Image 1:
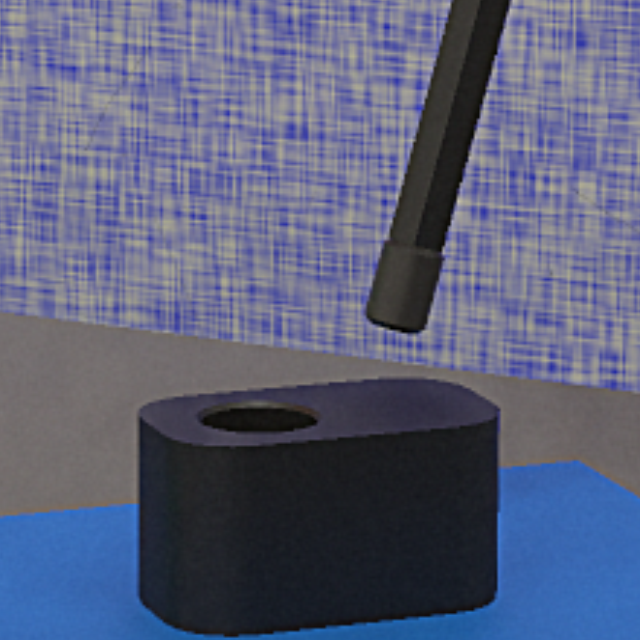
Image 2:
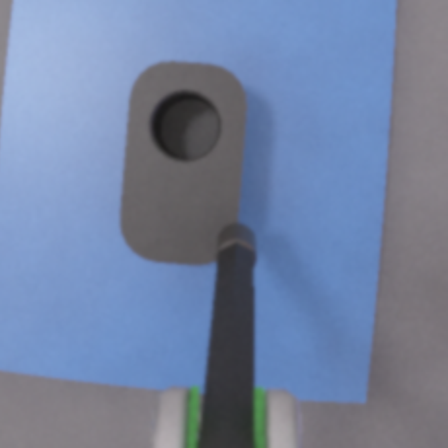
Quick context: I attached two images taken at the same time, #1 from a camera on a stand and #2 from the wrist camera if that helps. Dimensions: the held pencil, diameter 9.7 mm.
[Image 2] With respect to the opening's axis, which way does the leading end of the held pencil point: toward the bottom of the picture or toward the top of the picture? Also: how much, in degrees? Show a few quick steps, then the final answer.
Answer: Leading end at (236, 240)
50 mm back along its center line: (232, 334)
If it were straight, that would be at (236, 266)
The difference has a component of 70.5 px toward the bottom of the picture
At about 5.21 px/mm, that's 70.5 / 5.21 = 13.5 mm
Its back end leans asin(13.5 / 50) = 16° that way, so its leading end points toward the top of the picture
=> 16 degrees up
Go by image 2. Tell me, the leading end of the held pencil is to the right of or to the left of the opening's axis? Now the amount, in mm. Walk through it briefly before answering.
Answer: Leading end at (236, 240), opening at (185, 126)
Gap along the axis ≈ 7.8 mm
Pushed straight in, it lands at (237, 237)
Its miss has a component of 52.1 px to the right
Scale that way ≈ 3.93 px/mm
Offset = 52.1 / 3.93 = 13.3 mm
=> 13.3 mm right
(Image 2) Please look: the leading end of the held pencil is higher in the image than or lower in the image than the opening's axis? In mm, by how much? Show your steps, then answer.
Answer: Leading end at (236, 240), opening at (185, 126)
Gap along the axis ≈ 7.8 mm
Pushed straight in, it lands at (237, 237)
Its miss has a component of 111.1 px toward the bottom of the picture
Scale that way ≈ 3.92 px/mm
Offset = 111.1 / 3.92 = 28.3 mm
=> 28.3 mm lower
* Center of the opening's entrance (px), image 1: (259, 417)
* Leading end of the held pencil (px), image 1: (393, 327)
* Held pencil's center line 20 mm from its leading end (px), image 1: (427, 200)
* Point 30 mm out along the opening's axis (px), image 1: (259, 217)
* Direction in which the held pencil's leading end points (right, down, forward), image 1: [-0.26, 0.95, 0.18]
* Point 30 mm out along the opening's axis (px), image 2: (176, 120)
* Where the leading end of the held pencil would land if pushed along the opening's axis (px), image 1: (392, 377)
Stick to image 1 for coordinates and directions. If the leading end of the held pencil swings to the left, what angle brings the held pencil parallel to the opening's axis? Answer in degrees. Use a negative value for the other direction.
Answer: -15
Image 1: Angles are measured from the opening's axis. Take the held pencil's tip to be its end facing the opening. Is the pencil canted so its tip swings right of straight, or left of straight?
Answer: Left
